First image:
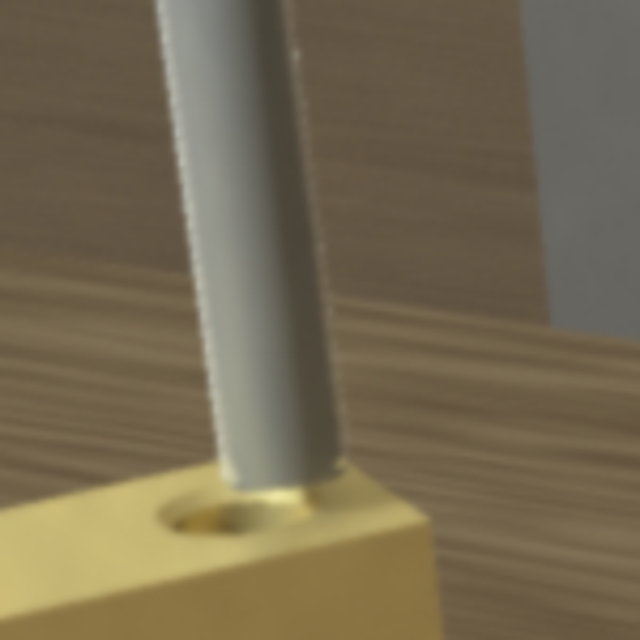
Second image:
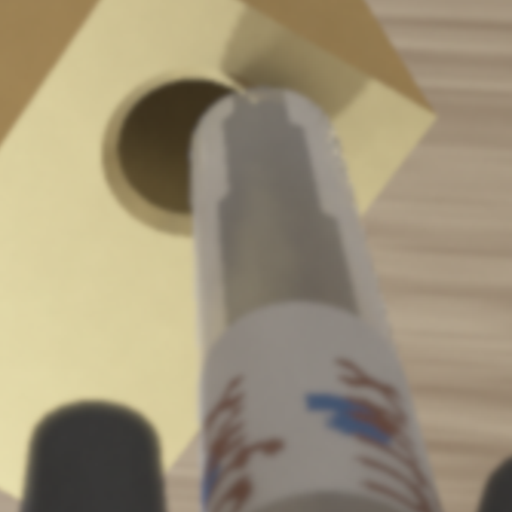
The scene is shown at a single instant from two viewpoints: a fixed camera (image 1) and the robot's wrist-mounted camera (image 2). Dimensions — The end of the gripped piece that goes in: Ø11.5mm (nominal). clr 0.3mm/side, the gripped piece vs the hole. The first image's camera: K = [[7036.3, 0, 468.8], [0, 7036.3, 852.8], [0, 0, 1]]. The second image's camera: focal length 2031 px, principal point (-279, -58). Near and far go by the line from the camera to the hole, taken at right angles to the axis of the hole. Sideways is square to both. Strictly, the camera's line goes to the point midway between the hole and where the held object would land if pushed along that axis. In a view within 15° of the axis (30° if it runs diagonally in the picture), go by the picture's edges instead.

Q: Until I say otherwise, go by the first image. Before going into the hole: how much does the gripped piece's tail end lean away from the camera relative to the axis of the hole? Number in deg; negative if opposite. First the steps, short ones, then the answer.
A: If it were straight, the gripped piece would be seen about 72° from end-on
It's seen about 79° from end-on
Its tail end leans 79 - 72 = 7° farther from the camera, so its tip points closer to the camera
Final answer: +7
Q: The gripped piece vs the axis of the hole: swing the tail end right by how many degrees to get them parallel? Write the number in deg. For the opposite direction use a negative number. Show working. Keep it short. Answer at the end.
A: Tip at (288, 479)
30 mm back along its center line: (243, 144)
If it were straight, that would be at (252, 153)
The difference has a component of 7.8 px left
At about 11.47 px/mm, that's 7.8 / 11.47 = 0.7 mm
Its tail end leans asin(0.7 / 30) = 1° that way, so its tip points right
Final answer: +1
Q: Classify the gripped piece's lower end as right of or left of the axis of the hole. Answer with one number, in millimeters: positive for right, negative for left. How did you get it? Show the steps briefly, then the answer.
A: Tip at (288, 479), hole at (238, 508)
Gap along the axis ≈ 2.9 mm
Pushed straight in, it lands at (292, 510)
Its miss has a component of 53.5 px right
Scale that way ≈ 11.27 px/mm
Offset = 53.5 / 11.27 = 4.7 mm
Final answer: +4.7
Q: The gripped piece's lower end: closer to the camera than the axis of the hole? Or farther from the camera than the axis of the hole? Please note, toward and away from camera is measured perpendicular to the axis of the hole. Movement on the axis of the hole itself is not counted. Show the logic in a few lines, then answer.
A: The first image: tip at (288, 479), hole at (238, 508)
The second image: tip at (265, 154), hole at (194, 153)
Let g be the gap along the axis, d the offset away from the first image's camera, and s the offset to the right in the first image
s ≈ 4.7 mm
In the first image it looks 2.0 mm out along the axis: 0.95 g + 0.32 d = 2.0
In the second image it looks 1.4 mm out along the axis: 0.39 g - 0.85 d - 0.35 s = 1.4
Solving: g = 2.9 mm, d = -2.3 mm
Final answer: closer
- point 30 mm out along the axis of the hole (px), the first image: (201, 184)
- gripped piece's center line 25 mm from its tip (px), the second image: (282, 264)
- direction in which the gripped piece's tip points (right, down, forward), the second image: [0.21, -0.20, 0.96]
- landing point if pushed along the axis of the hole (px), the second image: (260, 140)
